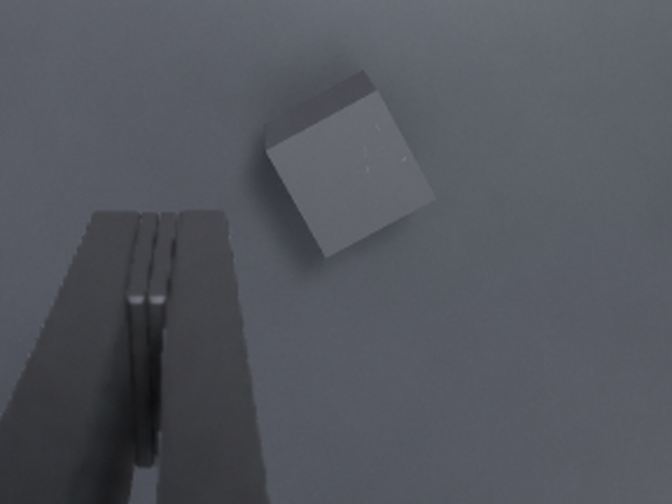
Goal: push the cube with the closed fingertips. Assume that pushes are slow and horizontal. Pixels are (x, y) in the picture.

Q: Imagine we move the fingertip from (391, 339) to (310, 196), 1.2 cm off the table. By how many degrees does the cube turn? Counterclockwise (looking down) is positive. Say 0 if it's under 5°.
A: -41
